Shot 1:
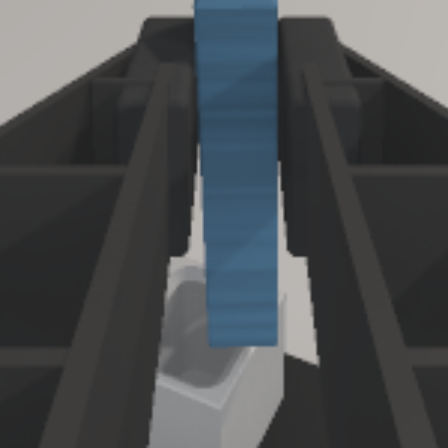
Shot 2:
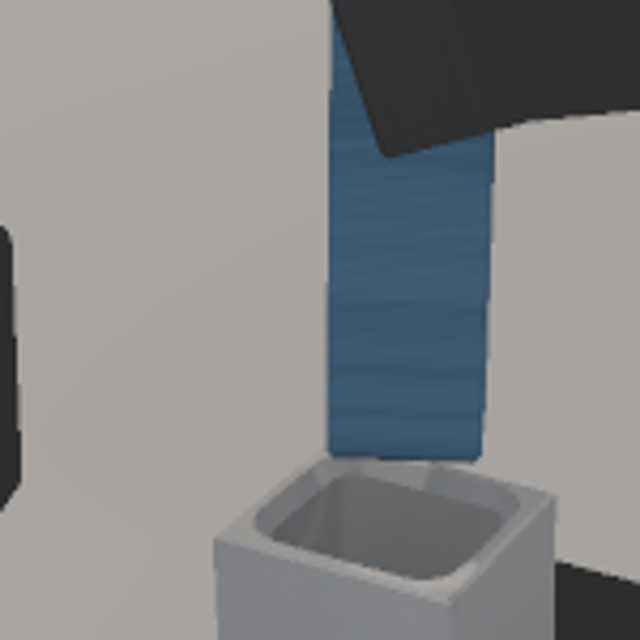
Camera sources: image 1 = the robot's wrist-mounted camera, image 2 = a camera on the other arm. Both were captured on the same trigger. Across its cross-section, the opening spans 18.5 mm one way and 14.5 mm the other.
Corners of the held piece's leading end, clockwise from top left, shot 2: (344, 411), (477, 417), (472, 464), (333, 459)
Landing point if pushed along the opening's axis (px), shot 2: (407, 472)
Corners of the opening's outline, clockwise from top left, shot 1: (184, 269), (262, 297), (211, 384), (127, 350)
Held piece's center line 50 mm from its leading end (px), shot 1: (237, 49)
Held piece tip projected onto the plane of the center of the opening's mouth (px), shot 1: (242, 329)

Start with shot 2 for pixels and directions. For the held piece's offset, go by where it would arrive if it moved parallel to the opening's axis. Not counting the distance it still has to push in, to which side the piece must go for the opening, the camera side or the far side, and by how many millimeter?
To the camera side, 7.2 mm.
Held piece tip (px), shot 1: (242, 312)

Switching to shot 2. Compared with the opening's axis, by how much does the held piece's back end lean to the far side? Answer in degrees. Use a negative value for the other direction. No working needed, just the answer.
-1.1
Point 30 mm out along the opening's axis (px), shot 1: (193, 174)
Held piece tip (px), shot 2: (407, 437)
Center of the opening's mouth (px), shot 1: (196, 323)
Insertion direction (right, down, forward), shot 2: [-0.01, 0.95, 0.30]

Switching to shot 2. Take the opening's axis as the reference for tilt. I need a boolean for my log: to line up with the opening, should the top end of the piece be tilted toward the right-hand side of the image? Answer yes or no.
no

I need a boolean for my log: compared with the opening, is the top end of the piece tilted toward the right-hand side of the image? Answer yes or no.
yes
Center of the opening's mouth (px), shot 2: (387, 512)
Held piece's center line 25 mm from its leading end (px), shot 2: (412, 196)

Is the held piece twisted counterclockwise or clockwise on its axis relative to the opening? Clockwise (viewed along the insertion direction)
Counterclockwise

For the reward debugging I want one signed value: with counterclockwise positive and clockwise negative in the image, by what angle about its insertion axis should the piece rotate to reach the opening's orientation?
-25.4°
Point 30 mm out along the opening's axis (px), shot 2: (382, 212)

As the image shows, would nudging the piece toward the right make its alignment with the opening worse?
Yes

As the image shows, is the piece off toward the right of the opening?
Yes
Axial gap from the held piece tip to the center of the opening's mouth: 3.7 mm

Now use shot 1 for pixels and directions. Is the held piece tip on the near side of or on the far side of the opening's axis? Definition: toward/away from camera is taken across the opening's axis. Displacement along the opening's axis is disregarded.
Near side

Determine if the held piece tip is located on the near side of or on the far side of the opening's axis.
Near side
